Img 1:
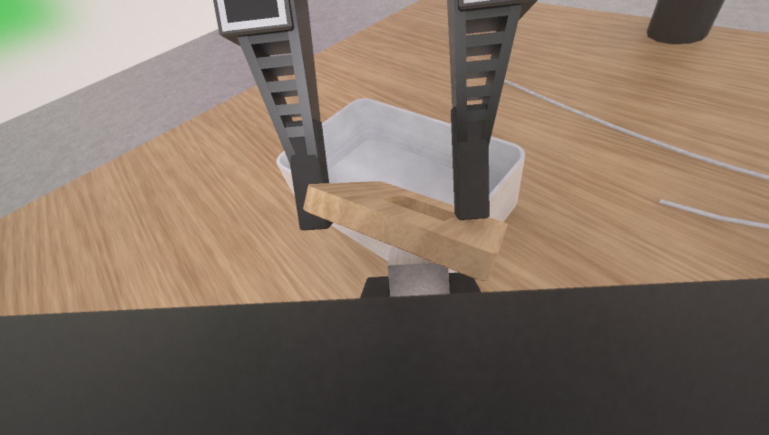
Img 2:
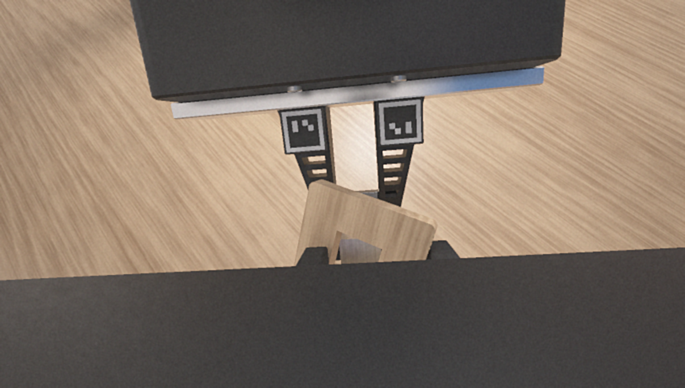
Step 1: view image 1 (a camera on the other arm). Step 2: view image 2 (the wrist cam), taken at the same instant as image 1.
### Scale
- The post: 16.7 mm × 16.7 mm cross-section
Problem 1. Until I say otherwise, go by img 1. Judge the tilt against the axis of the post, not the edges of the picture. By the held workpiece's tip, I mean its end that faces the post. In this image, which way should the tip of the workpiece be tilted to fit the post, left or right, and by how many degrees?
Right, 20 degrees

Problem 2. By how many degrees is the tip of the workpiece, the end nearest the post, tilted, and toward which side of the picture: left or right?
20° to the left

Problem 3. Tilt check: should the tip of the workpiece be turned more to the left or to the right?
right

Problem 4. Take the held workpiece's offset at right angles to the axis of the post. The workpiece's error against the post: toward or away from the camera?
Toward

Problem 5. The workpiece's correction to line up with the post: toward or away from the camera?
Away
